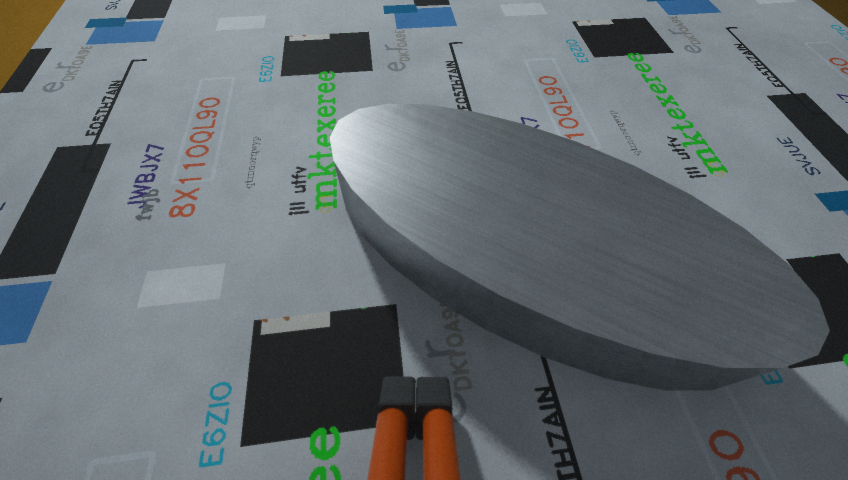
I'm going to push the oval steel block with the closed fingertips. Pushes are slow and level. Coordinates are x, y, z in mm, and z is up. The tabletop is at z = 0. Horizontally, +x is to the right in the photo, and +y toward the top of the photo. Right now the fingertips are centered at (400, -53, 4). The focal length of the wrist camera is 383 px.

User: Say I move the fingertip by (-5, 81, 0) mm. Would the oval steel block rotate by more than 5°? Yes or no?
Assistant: Yes
